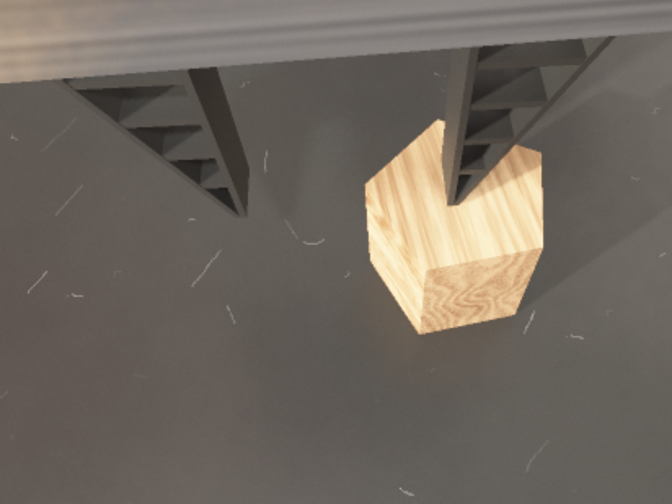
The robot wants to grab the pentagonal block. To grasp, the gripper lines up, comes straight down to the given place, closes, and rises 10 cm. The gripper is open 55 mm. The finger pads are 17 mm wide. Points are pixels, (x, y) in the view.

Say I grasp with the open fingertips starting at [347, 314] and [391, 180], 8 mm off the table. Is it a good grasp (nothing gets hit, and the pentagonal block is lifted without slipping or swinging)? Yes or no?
No
